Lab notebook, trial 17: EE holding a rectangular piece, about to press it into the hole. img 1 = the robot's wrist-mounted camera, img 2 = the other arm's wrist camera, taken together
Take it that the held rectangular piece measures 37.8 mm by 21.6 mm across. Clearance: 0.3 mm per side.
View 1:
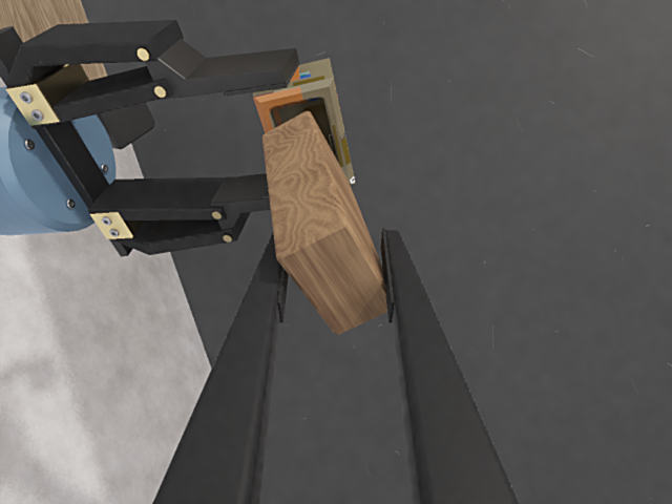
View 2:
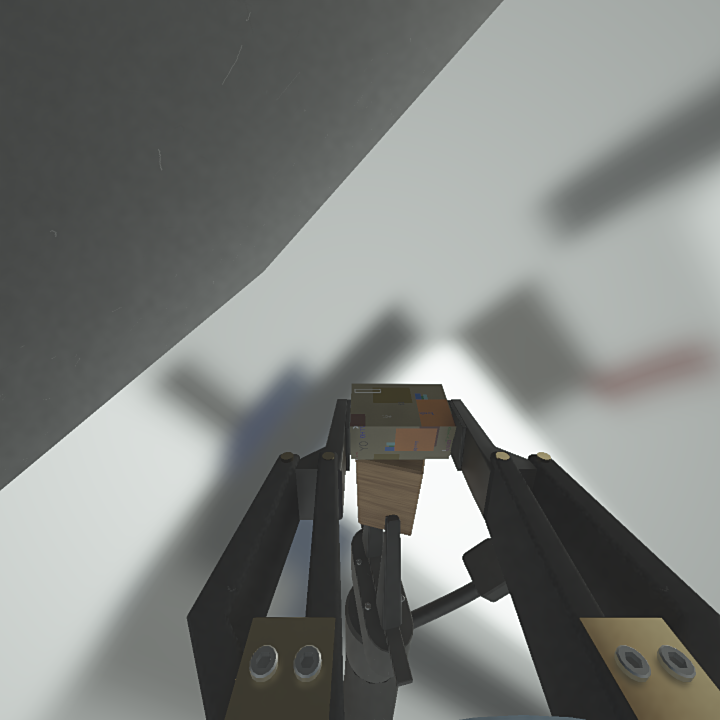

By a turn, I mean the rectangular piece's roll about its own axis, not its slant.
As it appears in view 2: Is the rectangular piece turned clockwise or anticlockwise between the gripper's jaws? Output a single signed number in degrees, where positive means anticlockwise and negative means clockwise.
-26
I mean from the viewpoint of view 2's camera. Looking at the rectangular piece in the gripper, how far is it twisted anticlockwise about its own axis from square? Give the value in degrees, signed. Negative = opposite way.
-26
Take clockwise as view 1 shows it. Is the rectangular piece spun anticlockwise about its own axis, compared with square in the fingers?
Yes
